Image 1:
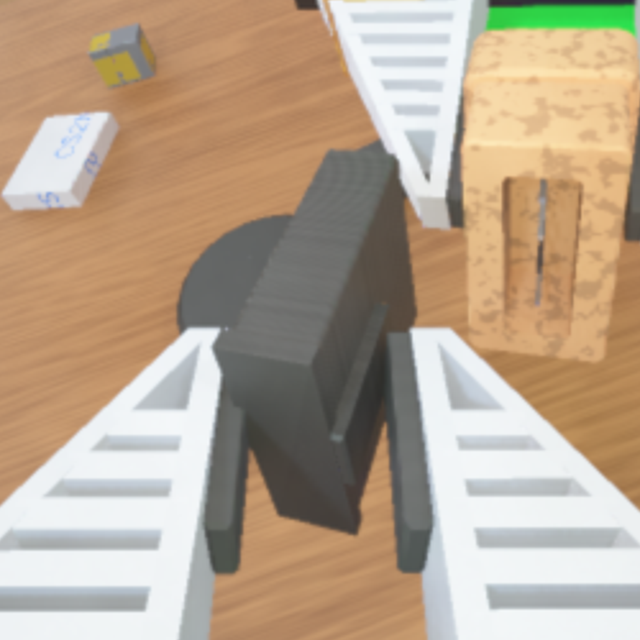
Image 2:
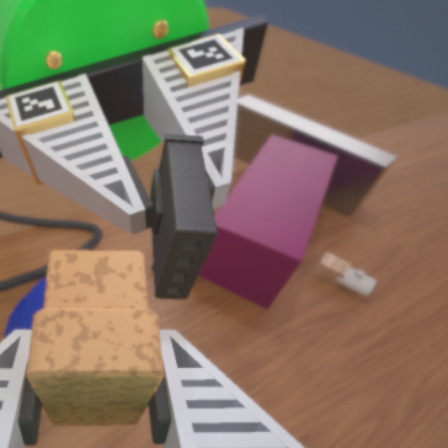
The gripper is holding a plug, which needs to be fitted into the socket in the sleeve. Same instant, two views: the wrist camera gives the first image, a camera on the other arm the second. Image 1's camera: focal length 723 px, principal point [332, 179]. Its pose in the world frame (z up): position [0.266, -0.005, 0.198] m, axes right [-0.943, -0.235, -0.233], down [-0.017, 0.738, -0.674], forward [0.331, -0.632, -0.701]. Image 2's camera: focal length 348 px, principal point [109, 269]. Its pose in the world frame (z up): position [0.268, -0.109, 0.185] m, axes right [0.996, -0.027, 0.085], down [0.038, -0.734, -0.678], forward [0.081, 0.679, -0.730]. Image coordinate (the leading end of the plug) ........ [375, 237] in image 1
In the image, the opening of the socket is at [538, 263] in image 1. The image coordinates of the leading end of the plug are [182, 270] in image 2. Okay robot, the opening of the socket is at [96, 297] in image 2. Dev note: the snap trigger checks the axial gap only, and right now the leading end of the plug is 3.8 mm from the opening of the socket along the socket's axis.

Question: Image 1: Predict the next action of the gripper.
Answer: Tilt the plug's tail end 3° to the right, pivoting on its leading end. Move the plug 1.99 cm to the right and 0.23 cm further from the camera. Then push it straight in.
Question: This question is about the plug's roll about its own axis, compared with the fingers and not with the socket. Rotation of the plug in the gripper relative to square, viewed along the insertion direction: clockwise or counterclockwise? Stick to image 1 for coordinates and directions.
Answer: Counterclockwise
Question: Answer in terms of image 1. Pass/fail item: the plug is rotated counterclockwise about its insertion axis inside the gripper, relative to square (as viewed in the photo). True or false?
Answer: True
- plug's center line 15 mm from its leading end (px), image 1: [338, 332]
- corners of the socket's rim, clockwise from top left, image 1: [502, 175], [583, 180], [570, 339], [502, 331]
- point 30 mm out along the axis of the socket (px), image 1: [519, 493]
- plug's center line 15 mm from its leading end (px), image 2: [176, 220]
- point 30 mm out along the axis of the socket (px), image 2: [97, 203]
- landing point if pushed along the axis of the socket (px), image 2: [184, 284]
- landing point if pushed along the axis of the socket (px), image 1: [382, 217]
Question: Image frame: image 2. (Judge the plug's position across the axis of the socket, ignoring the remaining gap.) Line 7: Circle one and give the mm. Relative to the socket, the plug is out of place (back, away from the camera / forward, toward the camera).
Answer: Forward, toward the camera, 3.0 mm
